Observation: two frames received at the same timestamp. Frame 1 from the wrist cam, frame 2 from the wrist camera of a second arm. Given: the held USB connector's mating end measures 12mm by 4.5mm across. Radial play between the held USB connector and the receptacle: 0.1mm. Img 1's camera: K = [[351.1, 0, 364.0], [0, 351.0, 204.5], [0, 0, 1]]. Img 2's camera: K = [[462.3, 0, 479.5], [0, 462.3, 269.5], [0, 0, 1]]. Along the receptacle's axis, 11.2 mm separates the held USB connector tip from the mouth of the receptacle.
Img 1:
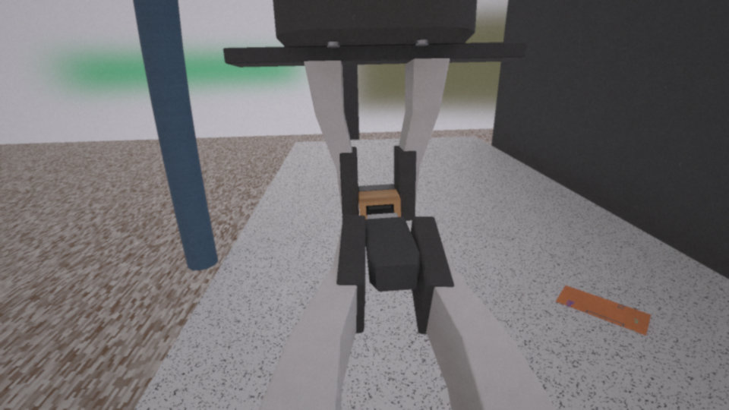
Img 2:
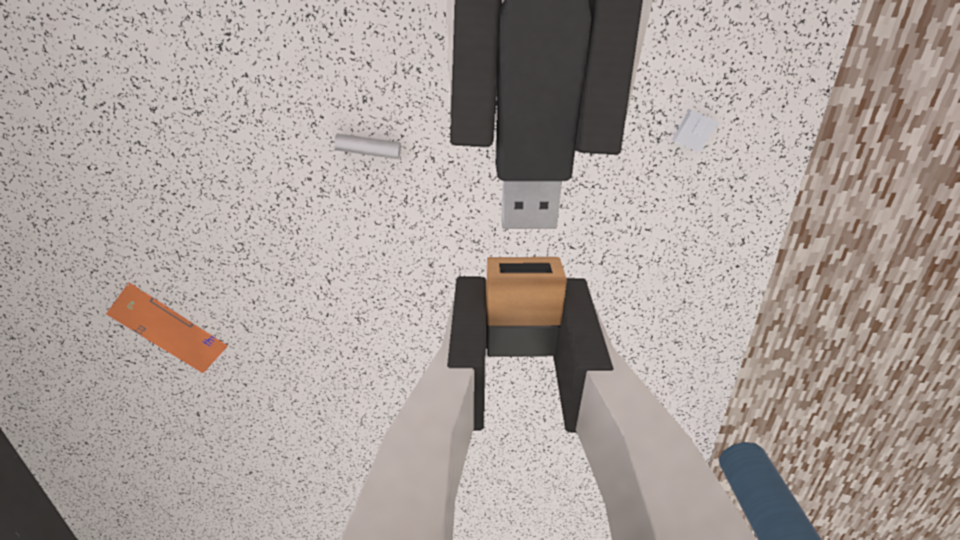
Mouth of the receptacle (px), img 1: (380, 209)
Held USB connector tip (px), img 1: (382, 218)
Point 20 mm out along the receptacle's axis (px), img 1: (384, 226)
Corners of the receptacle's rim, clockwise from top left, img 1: (365, 205), (394, 203), (394, 214), (366, 216)
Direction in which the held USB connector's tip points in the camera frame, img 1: [-0.04, -0.31, 0.95]
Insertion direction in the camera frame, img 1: [-0.04, -0.31, 0.95]
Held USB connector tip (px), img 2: (528, 224)
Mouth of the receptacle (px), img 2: (525, 268)
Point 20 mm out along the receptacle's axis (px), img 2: (531, 187)
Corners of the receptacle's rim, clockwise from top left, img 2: (498, 262), (550, 262), (553, 273), (499, 273)
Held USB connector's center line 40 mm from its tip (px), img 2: (543, 19)
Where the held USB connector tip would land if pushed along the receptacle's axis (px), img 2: (525, 267)
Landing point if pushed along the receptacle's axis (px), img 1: (380, 210)
